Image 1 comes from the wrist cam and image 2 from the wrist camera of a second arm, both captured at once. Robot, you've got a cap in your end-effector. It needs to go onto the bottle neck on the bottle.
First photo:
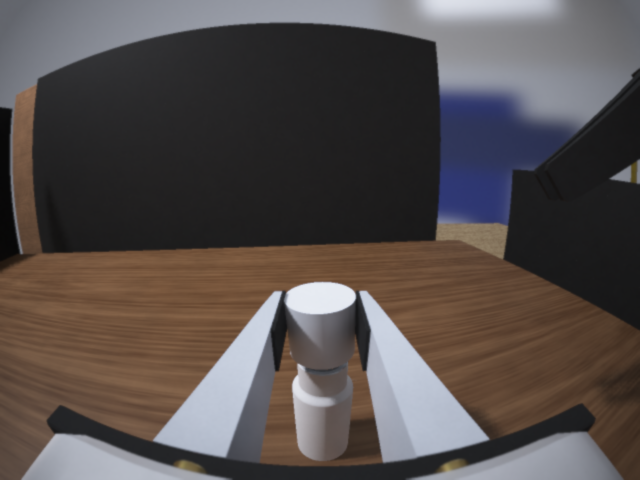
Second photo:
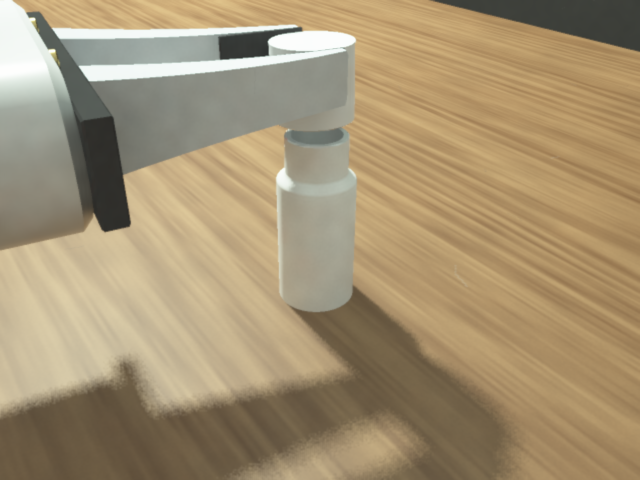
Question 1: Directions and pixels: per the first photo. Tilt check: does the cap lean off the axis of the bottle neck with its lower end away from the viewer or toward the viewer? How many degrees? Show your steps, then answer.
If it were straight, the cap would be seen about 53° from end-on
It's seen about 53° from end-on
Its upper end leans 53 - 53 = 0°
Answer: 0°
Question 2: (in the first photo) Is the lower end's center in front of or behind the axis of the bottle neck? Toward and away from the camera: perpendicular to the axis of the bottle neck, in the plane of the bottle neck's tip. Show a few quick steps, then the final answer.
The first photo: lower end at (322, 349), bottle neck at (322, 358)
The second photo: lower end at (313, 117), bottle neck at (316, 134)
Let g be the gap along the axis, d the offset away from the first photo's camera, and s the offset to the right in the first photo
s ≈ -0.2 mm
In the first photo it looks 3.6 mm out along the axis: 0.78 g + 0.62 d = 3.6
In the second photo it looks -1.0 mm across the axis (right is positive): 0.89 d + 0.45 s = -1.0
Solving: g = 5.4 mm, d = -1.0 mm
Answer: In front
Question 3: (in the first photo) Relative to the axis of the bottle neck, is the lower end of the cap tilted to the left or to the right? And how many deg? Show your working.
Lower end at (322, 349)
20 mm back along its center line: (320, 304)
If it were straight, that would be at (322, 304)
The difference has a component of 2.2 px to the left
At about 2.8 px/mm, that's 2.2 / 2.8 = 0.8 mm
Its upper end leans asin(0.8 / 20) = 2° that way, so its lower end points to the right
Answer: 2° right
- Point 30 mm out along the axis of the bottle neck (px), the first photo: (322, 291)
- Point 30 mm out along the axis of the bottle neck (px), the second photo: (317, 36)
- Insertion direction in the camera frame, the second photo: [-0.01, 0.86, 0.52]
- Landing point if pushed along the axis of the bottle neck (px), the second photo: (313, 134)
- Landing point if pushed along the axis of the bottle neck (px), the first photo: (322, 359)
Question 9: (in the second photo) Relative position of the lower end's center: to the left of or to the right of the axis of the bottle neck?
Left
